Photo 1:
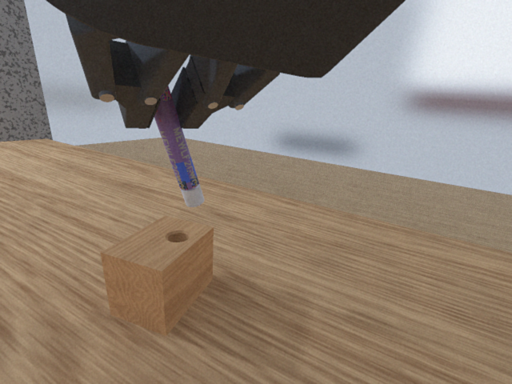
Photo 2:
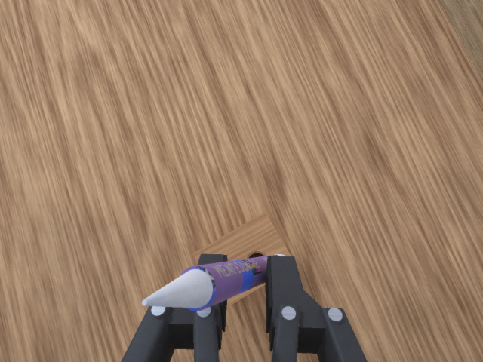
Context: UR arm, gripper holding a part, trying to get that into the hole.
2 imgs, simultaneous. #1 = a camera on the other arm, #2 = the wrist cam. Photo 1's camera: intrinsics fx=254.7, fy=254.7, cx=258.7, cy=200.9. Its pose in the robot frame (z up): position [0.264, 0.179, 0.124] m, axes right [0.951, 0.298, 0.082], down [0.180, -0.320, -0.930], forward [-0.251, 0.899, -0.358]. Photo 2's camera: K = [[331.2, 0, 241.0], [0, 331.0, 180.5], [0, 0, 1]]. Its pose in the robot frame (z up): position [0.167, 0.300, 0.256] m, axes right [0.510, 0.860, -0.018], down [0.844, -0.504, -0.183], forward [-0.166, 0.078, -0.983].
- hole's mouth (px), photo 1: (178, 236)
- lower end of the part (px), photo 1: (195, 203)
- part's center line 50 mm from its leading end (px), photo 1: (168, 123)
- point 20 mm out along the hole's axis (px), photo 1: (177, 206)
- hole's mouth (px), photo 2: (257, 263)
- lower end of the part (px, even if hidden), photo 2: (280, 264)
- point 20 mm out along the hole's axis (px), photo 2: (258, 265)
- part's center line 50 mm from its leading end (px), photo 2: (255, 271)
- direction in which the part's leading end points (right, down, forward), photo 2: [0.32, 0.18, 0.93]
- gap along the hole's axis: 19 mm
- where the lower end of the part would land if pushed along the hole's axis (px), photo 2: (277, 262)
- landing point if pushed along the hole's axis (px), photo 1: (196, 230)

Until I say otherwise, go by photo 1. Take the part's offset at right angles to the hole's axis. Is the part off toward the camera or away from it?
away

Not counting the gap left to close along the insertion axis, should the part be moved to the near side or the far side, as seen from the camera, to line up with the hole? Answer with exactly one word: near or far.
near

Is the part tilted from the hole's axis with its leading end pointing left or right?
right

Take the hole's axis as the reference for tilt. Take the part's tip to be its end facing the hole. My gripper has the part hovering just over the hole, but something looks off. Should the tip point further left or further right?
Further left.

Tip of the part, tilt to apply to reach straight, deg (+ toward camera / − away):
8.0°

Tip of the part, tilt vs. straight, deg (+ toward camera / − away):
-8.0°

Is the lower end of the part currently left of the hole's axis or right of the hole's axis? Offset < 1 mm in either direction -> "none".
right
